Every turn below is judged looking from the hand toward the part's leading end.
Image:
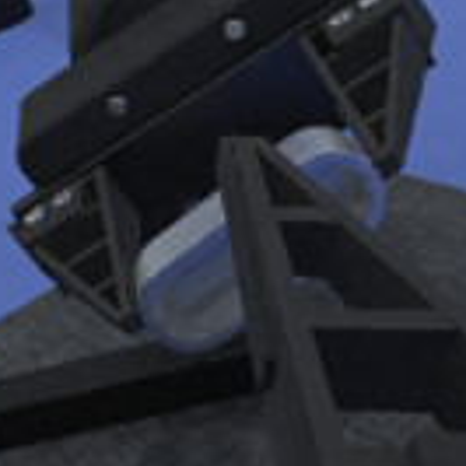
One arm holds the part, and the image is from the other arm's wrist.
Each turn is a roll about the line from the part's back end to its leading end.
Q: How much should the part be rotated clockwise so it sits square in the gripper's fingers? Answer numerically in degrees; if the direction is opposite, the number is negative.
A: -5
